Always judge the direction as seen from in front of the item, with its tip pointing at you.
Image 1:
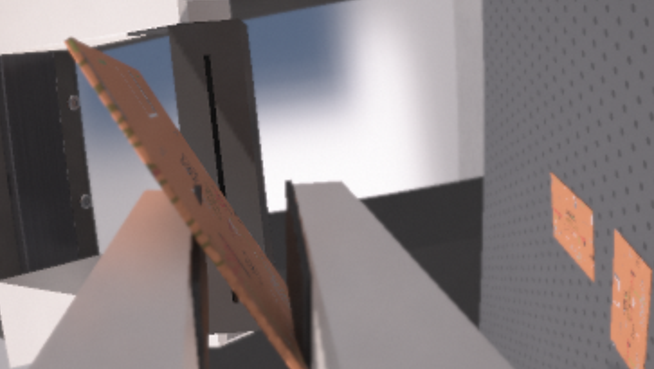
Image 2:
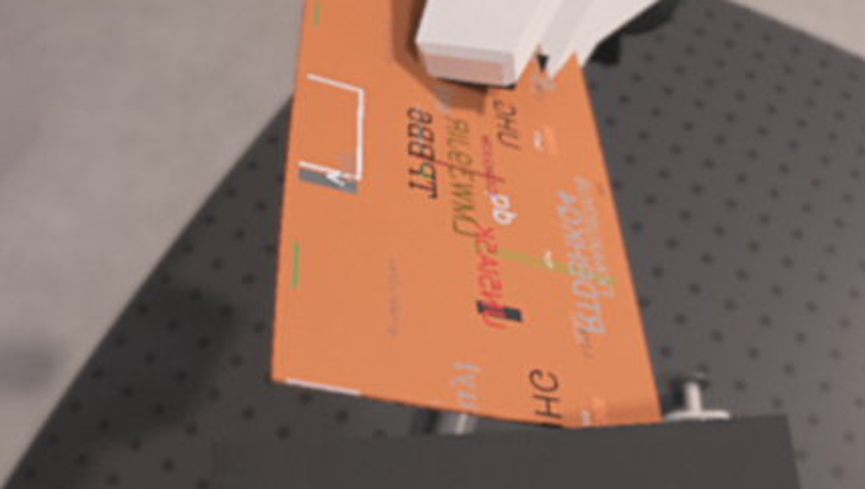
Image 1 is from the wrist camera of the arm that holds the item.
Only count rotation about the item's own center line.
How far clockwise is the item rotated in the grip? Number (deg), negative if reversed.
31
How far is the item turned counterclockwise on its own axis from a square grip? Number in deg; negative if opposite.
-31
